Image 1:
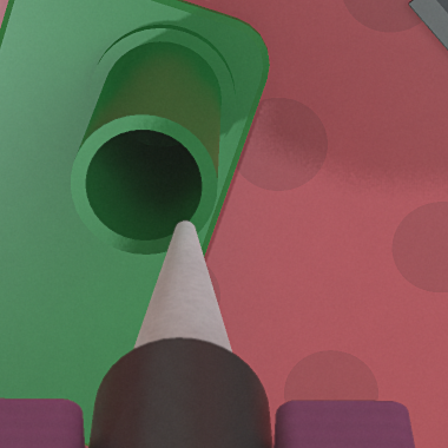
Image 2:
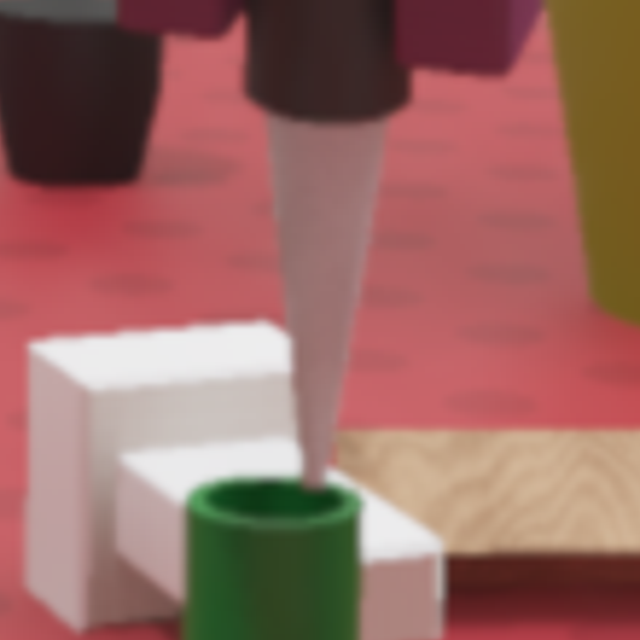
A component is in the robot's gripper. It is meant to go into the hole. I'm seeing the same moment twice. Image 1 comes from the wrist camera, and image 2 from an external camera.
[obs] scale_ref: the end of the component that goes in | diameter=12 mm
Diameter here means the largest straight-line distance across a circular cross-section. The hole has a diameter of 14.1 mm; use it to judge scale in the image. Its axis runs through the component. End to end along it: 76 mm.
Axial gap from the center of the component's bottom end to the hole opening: 3.5 mm
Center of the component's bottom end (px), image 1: (185, 230)
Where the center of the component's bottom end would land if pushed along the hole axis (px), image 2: (312, 517)
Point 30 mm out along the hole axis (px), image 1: (122, 285)
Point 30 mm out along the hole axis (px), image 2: (282, 201)
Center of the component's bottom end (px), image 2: (313, 482)
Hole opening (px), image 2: (275, 499)
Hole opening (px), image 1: (143, 185)
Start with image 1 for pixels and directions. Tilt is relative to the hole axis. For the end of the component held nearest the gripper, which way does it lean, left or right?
right
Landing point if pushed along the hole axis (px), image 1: (186, 219)
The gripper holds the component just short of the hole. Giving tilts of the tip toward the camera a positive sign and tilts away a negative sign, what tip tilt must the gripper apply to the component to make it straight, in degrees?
-4.0°
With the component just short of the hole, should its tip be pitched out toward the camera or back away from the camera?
Back away from the camera
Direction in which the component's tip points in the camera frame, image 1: [0.06, -0.30, 0.95]
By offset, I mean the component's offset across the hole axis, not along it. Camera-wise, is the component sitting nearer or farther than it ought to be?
farther
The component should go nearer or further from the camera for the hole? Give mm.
Nearer, 3.4 mm.
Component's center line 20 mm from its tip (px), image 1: (183, 312)
